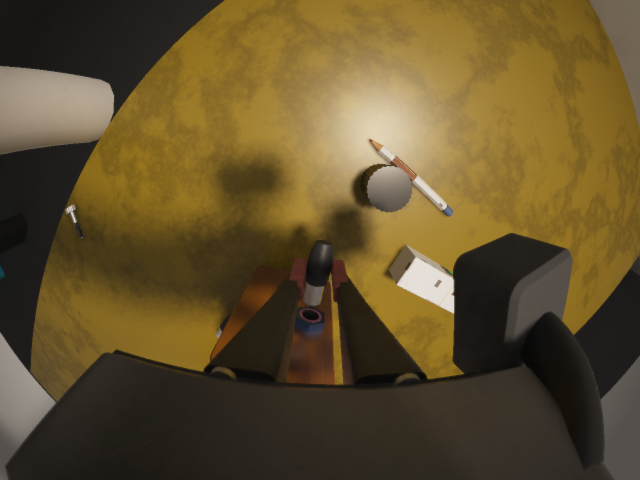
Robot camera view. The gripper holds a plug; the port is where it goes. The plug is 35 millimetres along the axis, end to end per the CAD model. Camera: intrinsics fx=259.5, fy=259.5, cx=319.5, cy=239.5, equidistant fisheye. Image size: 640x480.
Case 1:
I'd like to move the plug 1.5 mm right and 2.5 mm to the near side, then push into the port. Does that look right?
Not yet. That move goes the wrong way. Tilt the plug's tail end 3° right and 4° to the near side, pivoting on its tip. Shift the plug 1.5 mm right and 2.5 mm to the far side. Then slide it straight in.
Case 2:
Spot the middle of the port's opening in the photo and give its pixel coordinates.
(310, 315)
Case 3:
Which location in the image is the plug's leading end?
(311, 303)
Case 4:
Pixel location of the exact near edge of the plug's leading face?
(310, 306)
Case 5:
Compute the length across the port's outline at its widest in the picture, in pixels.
17
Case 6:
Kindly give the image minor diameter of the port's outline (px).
10
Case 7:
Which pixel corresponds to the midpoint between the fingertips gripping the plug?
(318, 265)
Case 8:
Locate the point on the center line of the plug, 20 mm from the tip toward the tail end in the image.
(318, 270)
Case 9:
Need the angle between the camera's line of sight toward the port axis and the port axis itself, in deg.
55
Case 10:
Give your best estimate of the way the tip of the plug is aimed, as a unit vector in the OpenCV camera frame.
[-0.20, 0.95, 0.25]
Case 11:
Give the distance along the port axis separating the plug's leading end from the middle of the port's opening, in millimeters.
9.7
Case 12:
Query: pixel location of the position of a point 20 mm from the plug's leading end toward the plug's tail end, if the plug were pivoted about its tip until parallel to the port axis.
(320, 271)
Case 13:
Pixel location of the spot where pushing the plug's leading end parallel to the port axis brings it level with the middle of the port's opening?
(307, 316)
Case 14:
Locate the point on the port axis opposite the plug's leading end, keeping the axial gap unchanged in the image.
(314, 301)
